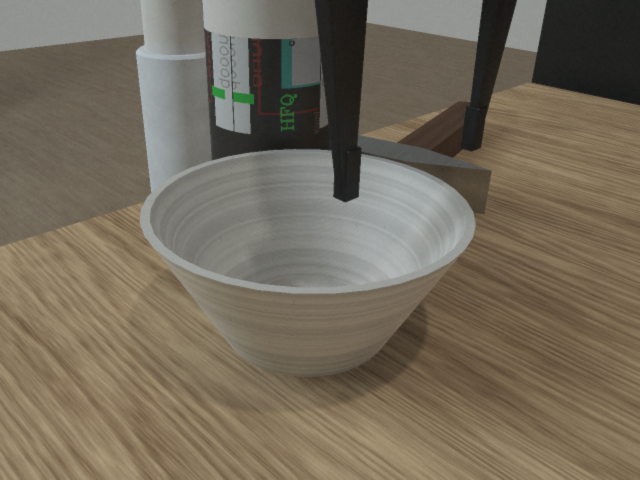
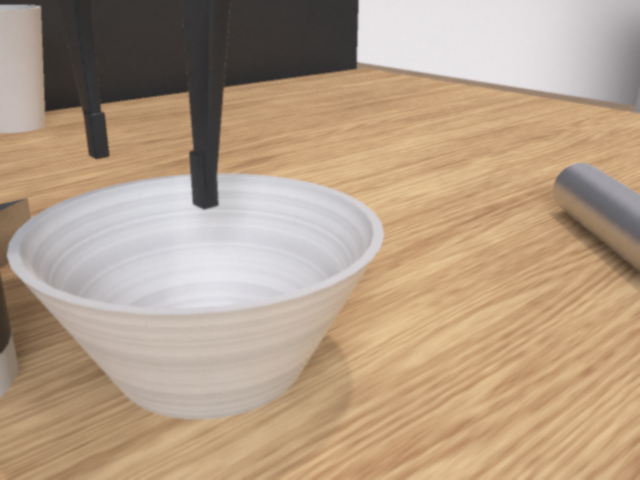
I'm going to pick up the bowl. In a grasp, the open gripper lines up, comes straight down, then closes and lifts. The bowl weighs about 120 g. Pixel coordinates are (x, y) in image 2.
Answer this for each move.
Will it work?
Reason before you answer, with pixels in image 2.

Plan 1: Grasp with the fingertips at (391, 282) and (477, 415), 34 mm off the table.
Way in: clear.
Between the pads: nothing. They close 3 mm to the side of it.
Answer: No.
